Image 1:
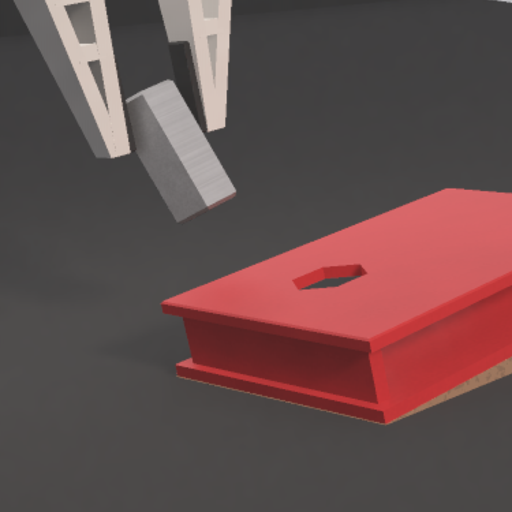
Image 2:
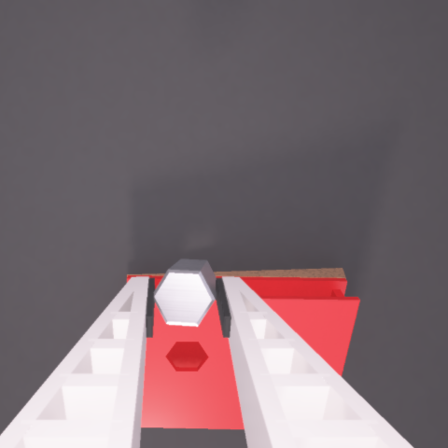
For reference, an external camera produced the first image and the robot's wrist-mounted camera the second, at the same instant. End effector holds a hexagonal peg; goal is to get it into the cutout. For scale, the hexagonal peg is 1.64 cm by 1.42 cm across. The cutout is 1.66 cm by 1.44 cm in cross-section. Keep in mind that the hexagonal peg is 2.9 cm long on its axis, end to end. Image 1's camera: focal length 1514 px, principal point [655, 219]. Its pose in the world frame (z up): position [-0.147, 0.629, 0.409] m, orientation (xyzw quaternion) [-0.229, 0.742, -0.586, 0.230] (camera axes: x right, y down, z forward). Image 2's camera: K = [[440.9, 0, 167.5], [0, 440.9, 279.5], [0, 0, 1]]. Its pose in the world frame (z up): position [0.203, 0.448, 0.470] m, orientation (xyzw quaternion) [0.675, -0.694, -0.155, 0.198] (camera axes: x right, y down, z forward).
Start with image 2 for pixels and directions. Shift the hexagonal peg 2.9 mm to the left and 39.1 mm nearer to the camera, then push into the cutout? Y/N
No. That move goes the wrong way. Tilt the hexagonal peg's rear end 6° to the right and 21° further from the camera, pivoting on its tip. Shift the hexagonal peg 2.9 mm to the left and 39.1 mm further from the camera. Then slide it straight in.
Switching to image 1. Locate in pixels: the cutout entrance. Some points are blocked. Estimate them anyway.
[329, 276]
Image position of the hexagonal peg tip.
[208, 210]
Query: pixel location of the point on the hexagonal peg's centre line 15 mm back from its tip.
[174, 150]
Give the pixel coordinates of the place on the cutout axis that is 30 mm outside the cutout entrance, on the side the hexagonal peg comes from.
[301, 136]
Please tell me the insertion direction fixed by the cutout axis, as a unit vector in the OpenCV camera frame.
[0.13, 0.95, 0.28]
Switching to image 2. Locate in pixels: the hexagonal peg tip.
[193, 281]
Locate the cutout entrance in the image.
[187, 356]
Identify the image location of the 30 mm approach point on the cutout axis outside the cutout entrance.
[188, 416]
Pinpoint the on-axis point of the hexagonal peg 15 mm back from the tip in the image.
[188, 289]
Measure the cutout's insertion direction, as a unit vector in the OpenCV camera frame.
[0.03, -0.48, 0.88]
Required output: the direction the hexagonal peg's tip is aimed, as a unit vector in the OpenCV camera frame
[0.15, -0.14, 0.98]
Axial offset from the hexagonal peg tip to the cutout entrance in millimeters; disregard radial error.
11.2 mm
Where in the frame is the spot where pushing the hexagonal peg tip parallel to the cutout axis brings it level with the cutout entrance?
[192, 265]
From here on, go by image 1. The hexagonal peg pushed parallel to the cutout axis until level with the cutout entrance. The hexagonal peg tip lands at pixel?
[219, 258]
